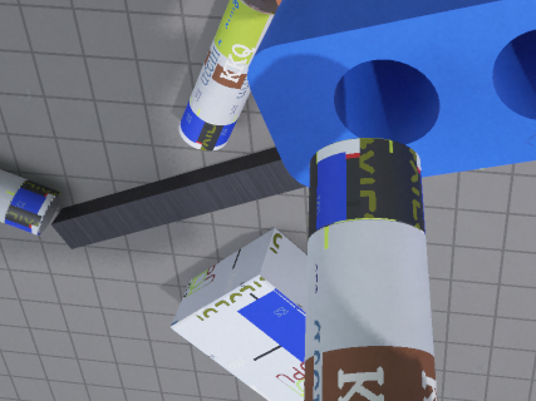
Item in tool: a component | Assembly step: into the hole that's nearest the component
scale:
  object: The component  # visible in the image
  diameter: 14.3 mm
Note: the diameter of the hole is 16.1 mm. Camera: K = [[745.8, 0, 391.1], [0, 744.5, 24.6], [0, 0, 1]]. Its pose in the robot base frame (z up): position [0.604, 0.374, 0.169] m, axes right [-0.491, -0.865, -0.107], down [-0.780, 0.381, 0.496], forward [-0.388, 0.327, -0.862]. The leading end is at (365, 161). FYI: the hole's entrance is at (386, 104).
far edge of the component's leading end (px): (356, 184)
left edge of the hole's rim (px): (334, 93)
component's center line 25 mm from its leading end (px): (369, 368)
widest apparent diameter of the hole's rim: 106 px
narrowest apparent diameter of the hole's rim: 85 px
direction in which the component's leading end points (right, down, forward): [-0.04, -0.80, 0.59]
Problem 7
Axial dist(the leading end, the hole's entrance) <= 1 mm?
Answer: no
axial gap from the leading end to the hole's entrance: 16.5 mm
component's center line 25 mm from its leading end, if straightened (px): (331, 323)
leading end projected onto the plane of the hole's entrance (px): (380, 89)
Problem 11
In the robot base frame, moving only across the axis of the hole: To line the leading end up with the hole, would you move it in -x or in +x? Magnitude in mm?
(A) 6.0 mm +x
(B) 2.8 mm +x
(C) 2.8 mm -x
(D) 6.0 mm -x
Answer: C
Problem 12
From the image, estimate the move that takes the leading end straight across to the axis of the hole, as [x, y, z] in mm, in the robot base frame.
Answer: [-2.8, 0.6, 0.0]
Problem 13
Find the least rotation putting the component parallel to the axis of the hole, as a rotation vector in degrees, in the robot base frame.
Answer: [5, 25, 0]
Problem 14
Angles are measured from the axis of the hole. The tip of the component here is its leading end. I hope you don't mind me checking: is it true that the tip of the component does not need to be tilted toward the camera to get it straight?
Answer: Yes
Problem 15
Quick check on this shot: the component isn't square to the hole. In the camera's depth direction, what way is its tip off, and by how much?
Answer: Toward the camera, 22°
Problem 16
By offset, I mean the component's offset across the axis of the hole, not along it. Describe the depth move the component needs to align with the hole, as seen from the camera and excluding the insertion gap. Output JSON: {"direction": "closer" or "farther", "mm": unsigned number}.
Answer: {"direction": "farther", "mm": 2.5}
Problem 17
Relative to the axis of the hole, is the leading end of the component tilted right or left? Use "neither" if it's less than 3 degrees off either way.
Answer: left
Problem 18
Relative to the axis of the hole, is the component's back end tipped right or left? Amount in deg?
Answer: right, 12 degrees
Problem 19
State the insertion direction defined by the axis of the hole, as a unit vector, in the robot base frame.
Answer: [0.00, 0.00, -1.00]
